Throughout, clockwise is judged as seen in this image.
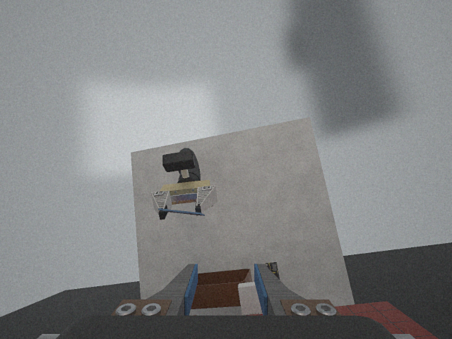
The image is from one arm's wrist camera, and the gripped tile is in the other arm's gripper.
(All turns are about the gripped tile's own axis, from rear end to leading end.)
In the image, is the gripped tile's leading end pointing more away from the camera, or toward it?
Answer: Toward

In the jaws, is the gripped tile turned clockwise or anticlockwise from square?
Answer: Clockwise
